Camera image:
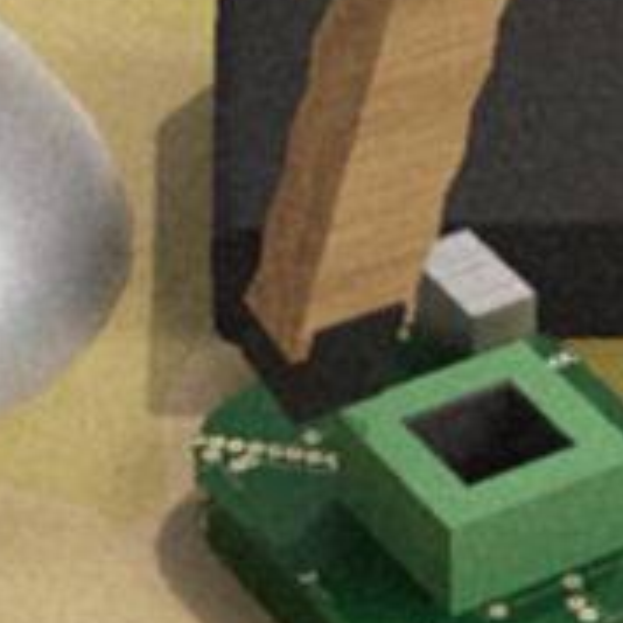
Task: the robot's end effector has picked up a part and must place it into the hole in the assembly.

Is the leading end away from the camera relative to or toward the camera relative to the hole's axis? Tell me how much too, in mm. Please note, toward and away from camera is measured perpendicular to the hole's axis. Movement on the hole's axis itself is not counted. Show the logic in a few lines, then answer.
Leading end at [309, 376], hole at [487, 432]
Gap along the axis ≈ 3.1 mm
Pushed straight in, it lands at [310, 407]
Its miss has a component of 27.0 px away from the camera
Scale that way ≈ 7.59 px/mm
Offset = 27.0 / 7.59 = 3.6 mm
Answer: 3.6 mm away

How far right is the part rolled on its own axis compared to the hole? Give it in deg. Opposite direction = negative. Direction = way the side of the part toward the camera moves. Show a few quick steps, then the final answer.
Across its leading end, its midline runs from [267, 391] to [351, 362]
Matched to the hole, that would run from [266, 389] to [352, 364]
So it's rolled about 2° right
Answer: 2

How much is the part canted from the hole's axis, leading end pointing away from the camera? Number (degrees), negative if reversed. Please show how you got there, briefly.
If it were straight, the part would be seen about 53° from end-on
It's seen about 43° from end-on
Its rear end leans 53 - 43 = 10° toward the camera, so its leading end points away from the camera
Answer: 10

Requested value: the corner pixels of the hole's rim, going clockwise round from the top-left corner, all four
[405, 420], [506, 382], [571, 444], [468, 483]

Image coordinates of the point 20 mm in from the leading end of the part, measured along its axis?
[358, 206]

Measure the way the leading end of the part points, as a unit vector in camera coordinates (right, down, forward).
[-0.17, 0.64, 0.75]

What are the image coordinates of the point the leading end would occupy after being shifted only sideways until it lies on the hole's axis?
[488, 401]

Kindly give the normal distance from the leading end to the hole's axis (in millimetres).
14.7
